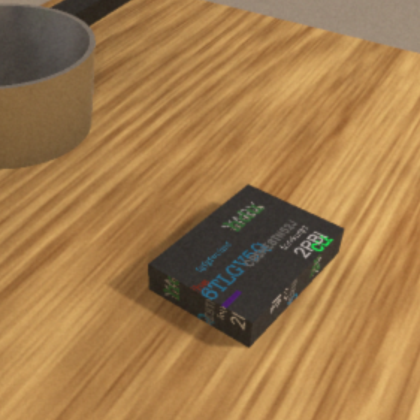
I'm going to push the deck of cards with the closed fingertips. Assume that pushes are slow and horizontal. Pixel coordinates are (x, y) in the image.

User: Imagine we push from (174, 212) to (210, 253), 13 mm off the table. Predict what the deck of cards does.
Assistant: It slides, and turns counterclockwise by about 15° (seen from above).
